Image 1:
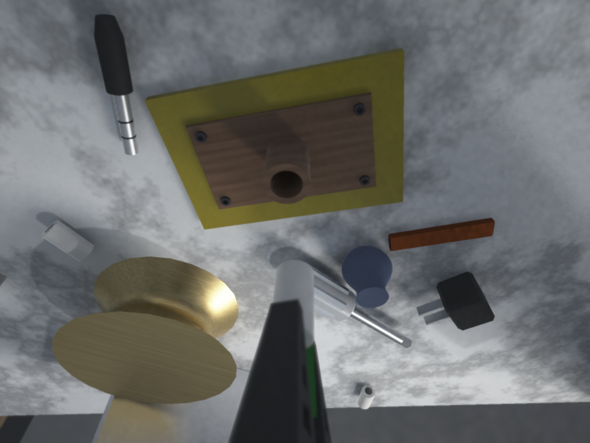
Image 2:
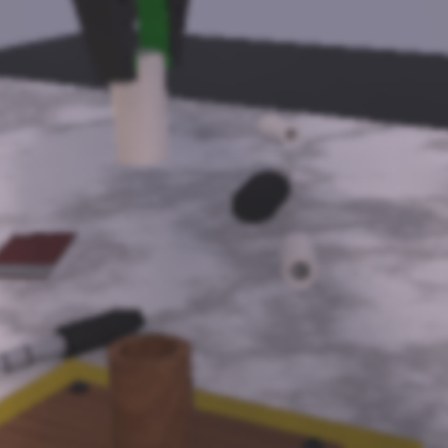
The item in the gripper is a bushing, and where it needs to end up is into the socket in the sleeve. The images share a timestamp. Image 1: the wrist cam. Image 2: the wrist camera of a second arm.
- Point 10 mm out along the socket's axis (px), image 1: (285, 199)
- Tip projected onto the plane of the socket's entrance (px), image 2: (155, 355)
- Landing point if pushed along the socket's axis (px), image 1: (295, 187)
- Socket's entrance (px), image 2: (148, 349)
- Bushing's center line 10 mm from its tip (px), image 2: (139, 115)
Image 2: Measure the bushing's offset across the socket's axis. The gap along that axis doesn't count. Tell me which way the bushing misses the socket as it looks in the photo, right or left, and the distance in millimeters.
Right, 1.4 millimeters
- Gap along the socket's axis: 4.74 cm
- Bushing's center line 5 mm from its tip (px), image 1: (294, 285)
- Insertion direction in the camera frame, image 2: [0.05, 0.98, 0.21]
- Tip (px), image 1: (294, 273)
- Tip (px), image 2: (142, 158)
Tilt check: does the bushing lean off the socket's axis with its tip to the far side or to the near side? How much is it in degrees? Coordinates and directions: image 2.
2° to the near side
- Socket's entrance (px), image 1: (286, 184)
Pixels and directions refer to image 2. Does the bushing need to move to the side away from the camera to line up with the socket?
Yes
